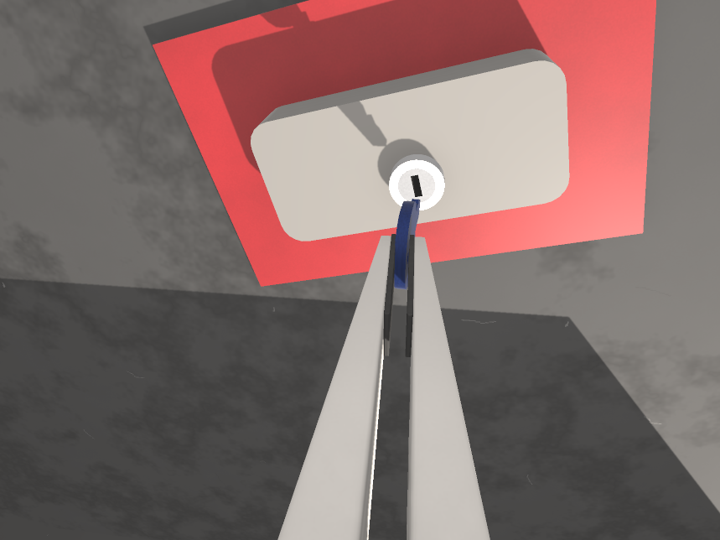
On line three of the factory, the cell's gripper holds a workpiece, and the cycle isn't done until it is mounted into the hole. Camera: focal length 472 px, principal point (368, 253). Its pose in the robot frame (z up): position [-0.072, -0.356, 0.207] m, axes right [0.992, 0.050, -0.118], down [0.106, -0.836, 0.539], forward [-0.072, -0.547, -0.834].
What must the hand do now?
Swing the workpiece's rear end 5° right, pivoting on its tip. Turn it 14° counterclockwise, as seen from its rear end. Shift the workpiece 0.0005 m left and 0.0019 m towards the camera. Then guide it straight in.

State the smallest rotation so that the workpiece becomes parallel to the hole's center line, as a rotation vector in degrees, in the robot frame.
[1, 5, 0]

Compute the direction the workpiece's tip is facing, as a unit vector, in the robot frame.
[0.08, -0.02, -1.00]

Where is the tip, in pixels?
(416, 202)

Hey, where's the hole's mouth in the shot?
(416, 186)

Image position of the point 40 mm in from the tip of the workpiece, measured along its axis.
(402, 257)

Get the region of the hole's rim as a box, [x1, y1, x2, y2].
[410, 174, 422, 197]

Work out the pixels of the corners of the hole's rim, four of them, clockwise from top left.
(410, 176), (418, 174), (422, 195), (415, 197)

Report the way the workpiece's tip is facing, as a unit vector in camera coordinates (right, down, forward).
[0.20, -0.51, 0.83]

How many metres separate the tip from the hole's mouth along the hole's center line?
0.0105 m

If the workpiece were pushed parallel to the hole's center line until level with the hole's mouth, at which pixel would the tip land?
(417, 190)

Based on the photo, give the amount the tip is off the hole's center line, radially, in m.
0.0020 m
